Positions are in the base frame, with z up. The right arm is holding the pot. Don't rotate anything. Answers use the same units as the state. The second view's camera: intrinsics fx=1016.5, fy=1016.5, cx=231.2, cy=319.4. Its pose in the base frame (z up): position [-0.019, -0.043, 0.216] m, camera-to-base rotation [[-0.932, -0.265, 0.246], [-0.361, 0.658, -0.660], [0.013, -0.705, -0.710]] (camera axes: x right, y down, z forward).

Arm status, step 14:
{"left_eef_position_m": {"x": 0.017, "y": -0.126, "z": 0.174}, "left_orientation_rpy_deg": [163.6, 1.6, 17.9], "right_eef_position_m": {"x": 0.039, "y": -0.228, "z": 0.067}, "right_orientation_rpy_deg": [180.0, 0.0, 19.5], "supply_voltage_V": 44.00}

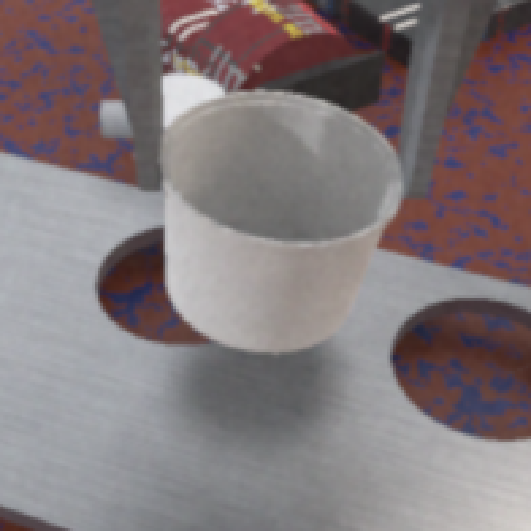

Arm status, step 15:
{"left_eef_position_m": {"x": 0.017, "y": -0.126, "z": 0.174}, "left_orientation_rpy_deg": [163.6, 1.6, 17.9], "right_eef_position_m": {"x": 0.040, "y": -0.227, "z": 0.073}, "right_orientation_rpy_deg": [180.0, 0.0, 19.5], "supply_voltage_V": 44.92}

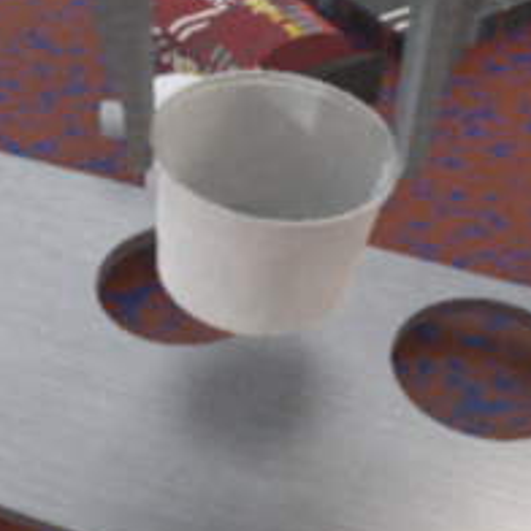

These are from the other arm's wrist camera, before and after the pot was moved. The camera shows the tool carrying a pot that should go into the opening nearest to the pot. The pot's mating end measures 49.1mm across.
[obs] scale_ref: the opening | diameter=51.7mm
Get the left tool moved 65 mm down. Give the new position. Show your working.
Now at {"x": 0.017, "y": -0.126, "z": 0.174}
Move by {"x": 0.000, "y": 0.000, "z": -0.065}
x: 0.017 + 0.000 = 0.017
y: -0.126 + 0.000 = -0.126
z: 0.174 - 0.065 = 0.109
Answer: {"x": 0.017, "y": -0.126, "z": 0.109}
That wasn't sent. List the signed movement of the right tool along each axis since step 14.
{"x": 0.001, "y": 0.001, "z": 0.006}
